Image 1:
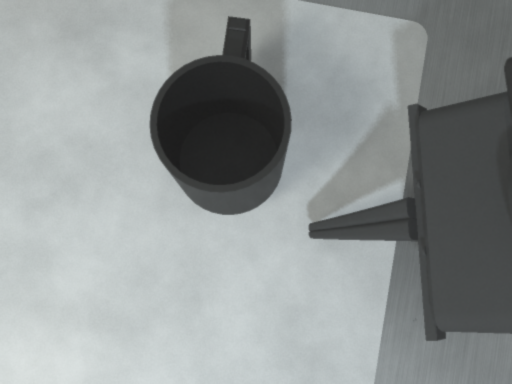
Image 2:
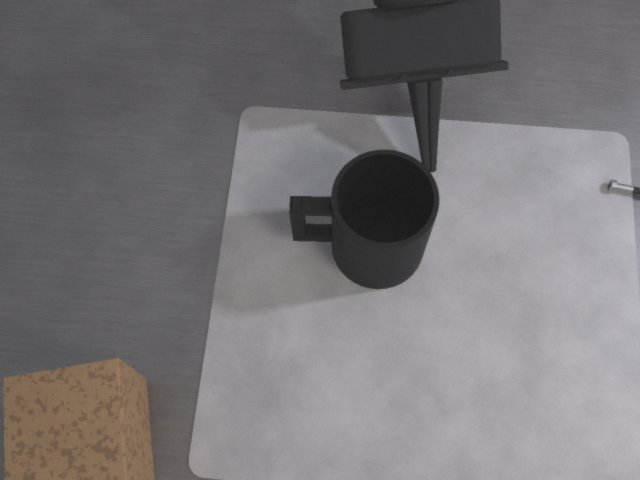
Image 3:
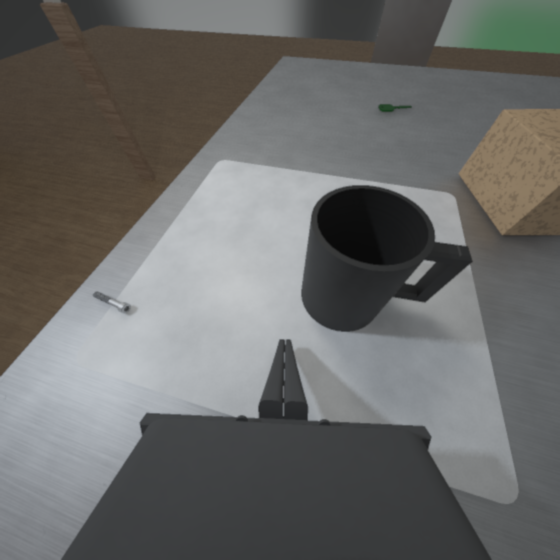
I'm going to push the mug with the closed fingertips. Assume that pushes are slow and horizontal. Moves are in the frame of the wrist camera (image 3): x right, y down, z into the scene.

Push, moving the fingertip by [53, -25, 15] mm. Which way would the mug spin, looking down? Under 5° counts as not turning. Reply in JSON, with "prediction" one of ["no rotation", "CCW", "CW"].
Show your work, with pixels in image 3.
The push goes from [285, 342] to [351, 307].
In image 3, it goes mostly right.
The center of mass is at [358, 271]. Projected to the push's height, it's at [350, 288].
The push's line passes below the center of mass.
Pushing right, below the center of mass, turns it counterclockwise.
Answer: {"prediction": "CCW"}
